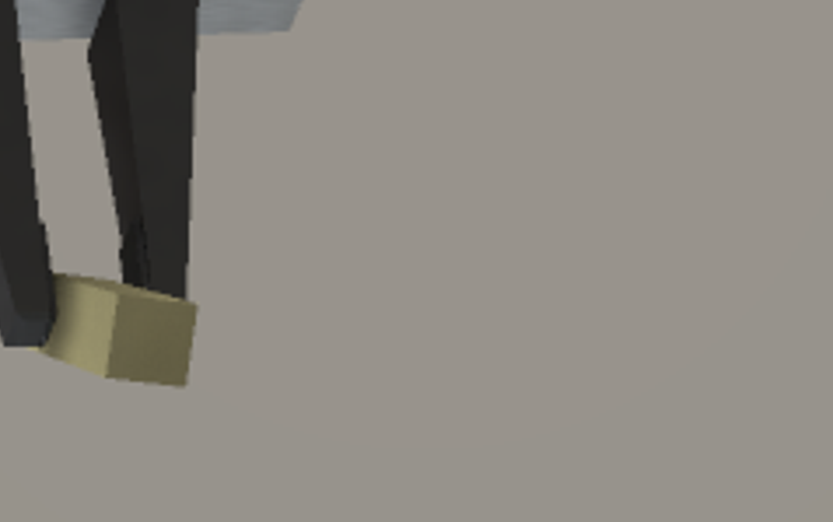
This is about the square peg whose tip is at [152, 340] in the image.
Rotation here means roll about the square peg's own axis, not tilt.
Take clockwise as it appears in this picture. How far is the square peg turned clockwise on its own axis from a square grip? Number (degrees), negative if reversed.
10
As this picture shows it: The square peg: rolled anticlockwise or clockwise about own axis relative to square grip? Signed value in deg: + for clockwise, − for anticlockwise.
10
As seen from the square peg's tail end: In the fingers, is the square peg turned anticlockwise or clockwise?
anticlockwise
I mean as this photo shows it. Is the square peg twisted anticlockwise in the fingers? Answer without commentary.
no
